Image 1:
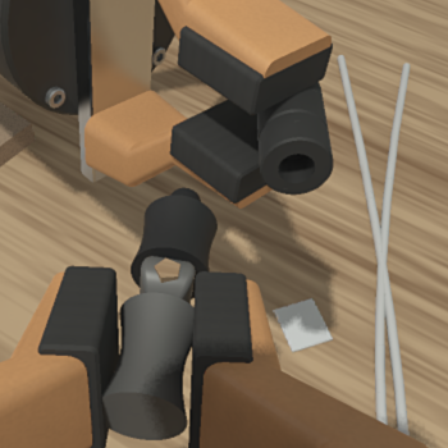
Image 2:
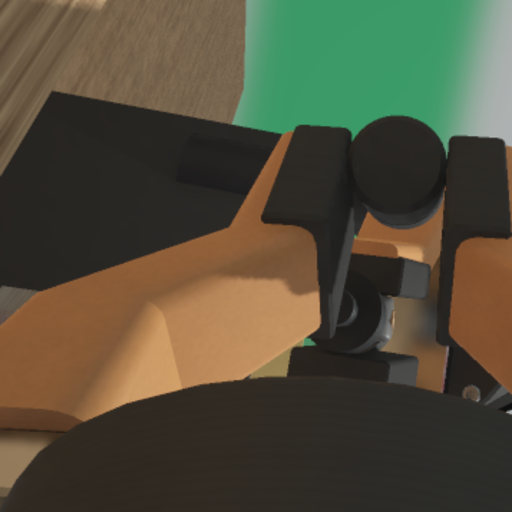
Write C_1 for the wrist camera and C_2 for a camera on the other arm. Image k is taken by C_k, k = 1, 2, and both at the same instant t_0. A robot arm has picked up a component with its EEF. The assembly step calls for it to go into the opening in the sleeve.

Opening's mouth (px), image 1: [296, 168]
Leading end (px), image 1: [185, 199]
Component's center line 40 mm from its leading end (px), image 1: [150, 367]
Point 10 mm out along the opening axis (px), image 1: [300, 205]
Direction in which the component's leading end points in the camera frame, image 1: [0.12, -0.76, 0.64]
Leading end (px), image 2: [335, 306]
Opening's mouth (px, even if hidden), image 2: [403, 188]
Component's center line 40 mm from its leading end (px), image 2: [359, 321]
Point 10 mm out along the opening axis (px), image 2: [405, 196]
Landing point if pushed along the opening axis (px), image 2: [335, 306]
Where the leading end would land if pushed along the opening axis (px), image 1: [185, 196]
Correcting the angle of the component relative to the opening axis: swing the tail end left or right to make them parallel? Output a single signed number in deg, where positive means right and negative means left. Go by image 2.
0
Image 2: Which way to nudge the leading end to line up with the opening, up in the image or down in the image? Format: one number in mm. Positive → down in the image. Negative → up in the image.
-19.5
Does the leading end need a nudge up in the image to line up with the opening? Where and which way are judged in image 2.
Yes
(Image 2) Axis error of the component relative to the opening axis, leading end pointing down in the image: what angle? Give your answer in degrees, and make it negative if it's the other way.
-6
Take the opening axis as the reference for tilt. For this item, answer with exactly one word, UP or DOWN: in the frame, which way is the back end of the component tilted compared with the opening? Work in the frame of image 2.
DOWN
